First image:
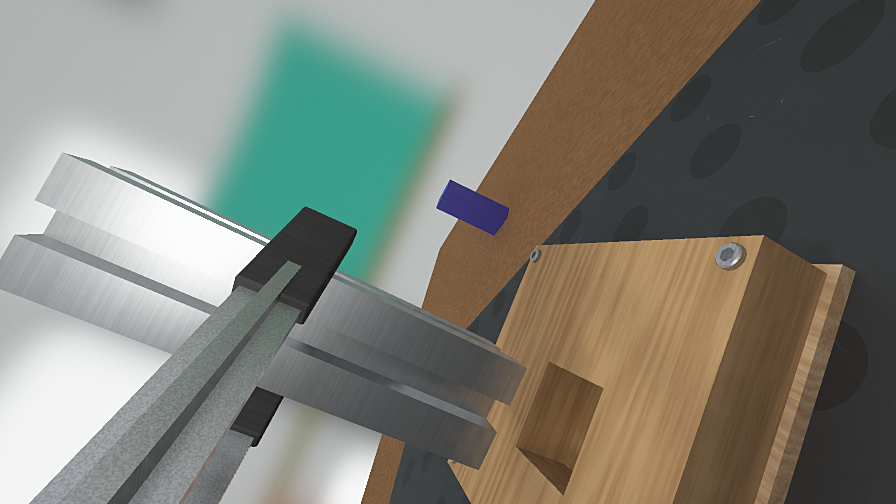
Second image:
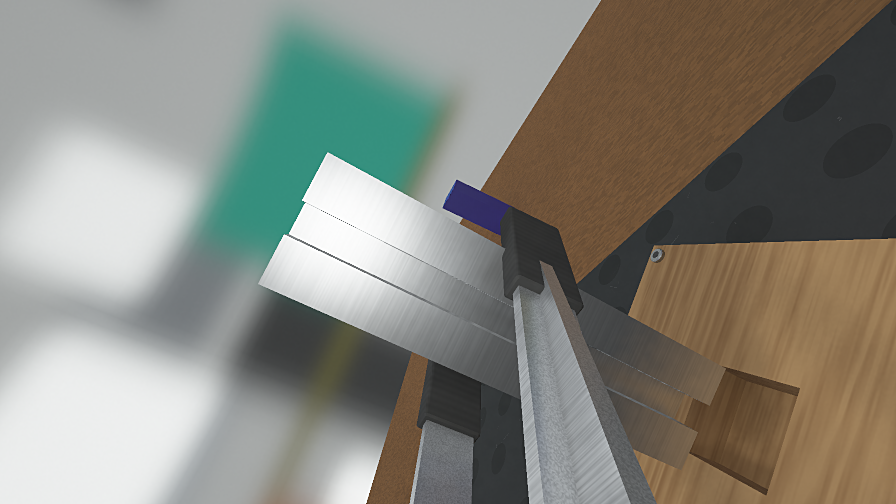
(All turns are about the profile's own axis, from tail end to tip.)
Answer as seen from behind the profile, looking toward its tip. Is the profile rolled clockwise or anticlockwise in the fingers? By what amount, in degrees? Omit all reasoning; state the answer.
Anticlockwise, 31°
